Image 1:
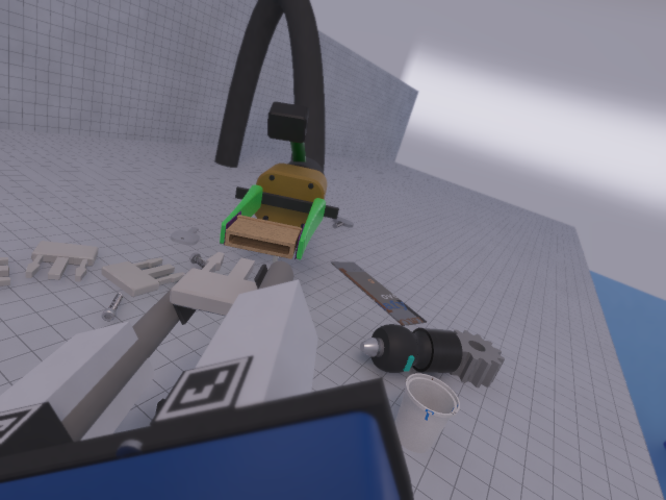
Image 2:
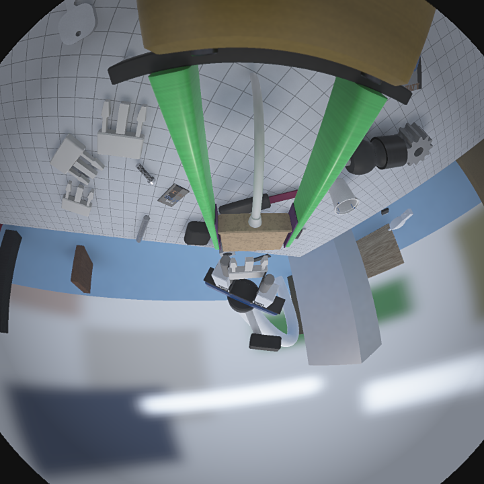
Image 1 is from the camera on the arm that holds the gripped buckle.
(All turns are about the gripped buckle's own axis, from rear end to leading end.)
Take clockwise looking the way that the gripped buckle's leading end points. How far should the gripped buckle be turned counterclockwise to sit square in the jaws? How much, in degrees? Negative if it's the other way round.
29
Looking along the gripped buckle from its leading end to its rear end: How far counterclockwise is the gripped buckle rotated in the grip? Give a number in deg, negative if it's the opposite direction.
29
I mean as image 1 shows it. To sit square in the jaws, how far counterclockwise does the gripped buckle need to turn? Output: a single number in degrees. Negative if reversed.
29
